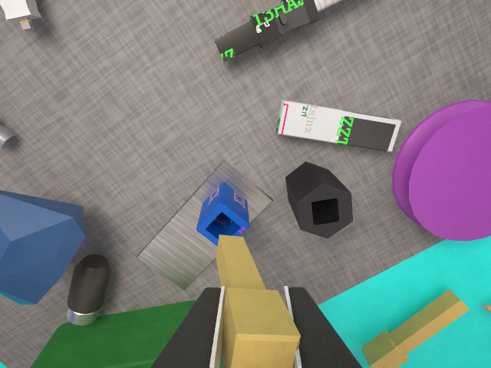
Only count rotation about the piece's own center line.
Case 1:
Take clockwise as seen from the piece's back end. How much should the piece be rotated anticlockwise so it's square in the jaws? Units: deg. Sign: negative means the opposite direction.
10
